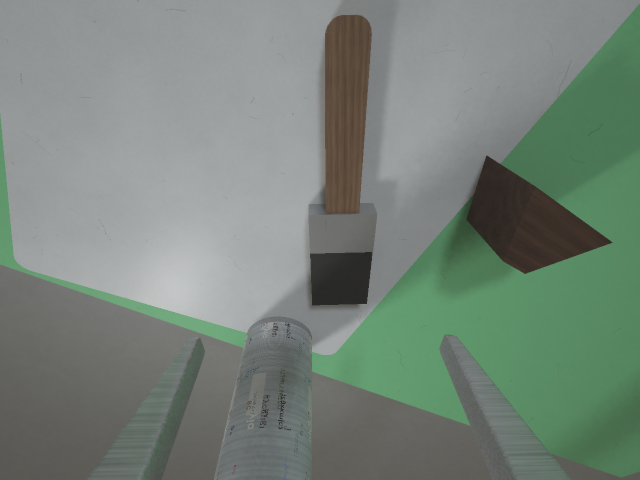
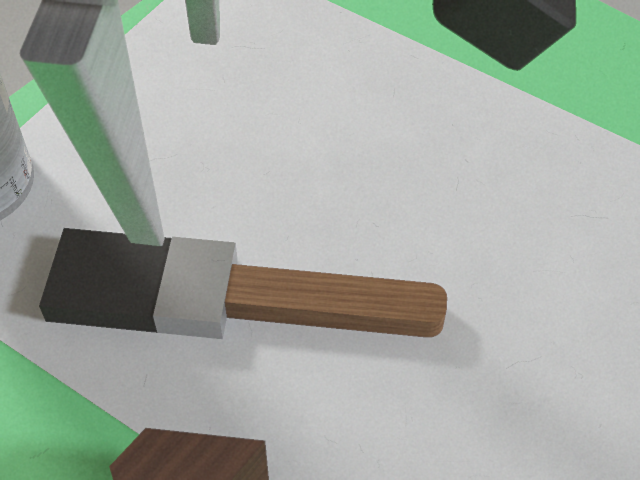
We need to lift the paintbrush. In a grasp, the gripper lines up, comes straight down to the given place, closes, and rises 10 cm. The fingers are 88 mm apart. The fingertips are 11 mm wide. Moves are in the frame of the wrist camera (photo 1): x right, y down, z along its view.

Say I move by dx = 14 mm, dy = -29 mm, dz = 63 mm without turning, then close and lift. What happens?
The fingers miss it, and close on air.

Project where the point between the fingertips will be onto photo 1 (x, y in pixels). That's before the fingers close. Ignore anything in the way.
(346, 254)

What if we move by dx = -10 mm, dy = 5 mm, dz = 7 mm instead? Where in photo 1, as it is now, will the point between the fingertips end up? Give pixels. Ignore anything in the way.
(299, 348)

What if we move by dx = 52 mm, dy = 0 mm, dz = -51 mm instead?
(597, 439)

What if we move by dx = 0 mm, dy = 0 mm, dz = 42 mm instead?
(322, 313)

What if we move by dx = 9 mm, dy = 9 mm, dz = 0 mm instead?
(346, 367)
